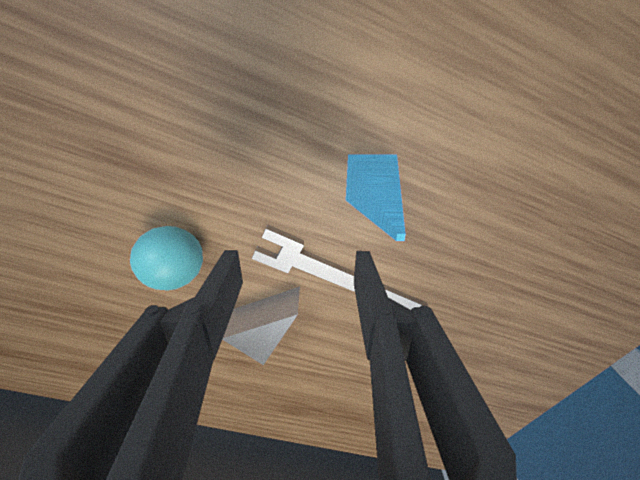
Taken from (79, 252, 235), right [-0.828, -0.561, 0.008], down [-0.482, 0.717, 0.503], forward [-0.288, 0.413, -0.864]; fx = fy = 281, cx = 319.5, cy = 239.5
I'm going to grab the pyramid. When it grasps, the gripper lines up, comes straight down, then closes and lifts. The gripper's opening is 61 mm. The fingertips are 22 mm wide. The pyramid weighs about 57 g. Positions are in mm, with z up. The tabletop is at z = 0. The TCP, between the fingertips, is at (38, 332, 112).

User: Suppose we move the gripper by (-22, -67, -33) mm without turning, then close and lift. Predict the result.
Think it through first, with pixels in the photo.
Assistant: Open fingertips: (344, 169) and (452, 170)
Their height above the table: 80 mm
Way in: clear.
Between the pads: nothing. They close 14 mm to the side of it.
Answer: The fingers miss it, and close on air.

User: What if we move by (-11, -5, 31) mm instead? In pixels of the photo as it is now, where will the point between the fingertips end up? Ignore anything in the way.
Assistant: (319, 312)

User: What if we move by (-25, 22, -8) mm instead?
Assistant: (314, 301)

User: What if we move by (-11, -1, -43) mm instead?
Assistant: (316, 236)

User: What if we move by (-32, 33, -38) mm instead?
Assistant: (314, 288)

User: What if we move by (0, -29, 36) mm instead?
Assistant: (332, 271)

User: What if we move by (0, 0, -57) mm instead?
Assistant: (302, 220)

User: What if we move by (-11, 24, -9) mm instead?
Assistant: (292, 292)

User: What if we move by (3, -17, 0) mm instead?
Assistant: (310, 241)
